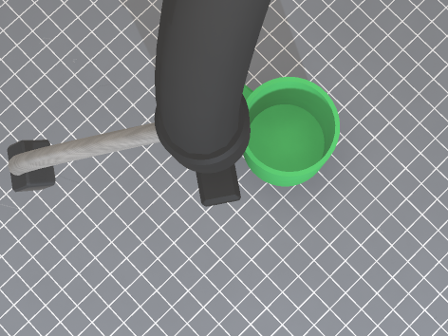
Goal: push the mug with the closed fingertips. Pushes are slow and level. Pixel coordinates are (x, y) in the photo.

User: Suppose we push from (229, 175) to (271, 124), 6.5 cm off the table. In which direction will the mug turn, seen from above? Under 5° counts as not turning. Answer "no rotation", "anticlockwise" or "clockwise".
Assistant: clockwise
